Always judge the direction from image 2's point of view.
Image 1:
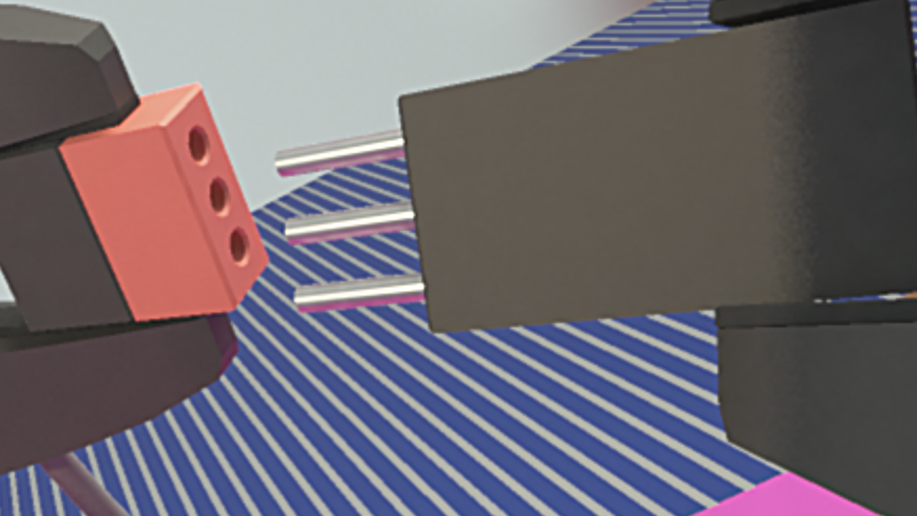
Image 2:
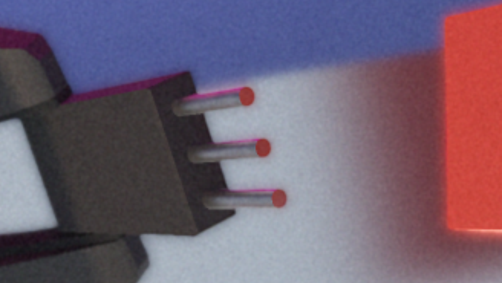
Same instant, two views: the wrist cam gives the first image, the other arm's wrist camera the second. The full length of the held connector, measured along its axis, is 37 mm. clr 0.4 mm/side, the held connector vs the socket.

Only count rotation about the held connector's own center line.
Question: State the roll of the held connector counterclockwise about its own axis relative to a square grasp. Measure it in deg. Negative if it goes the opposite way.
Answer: -9.6
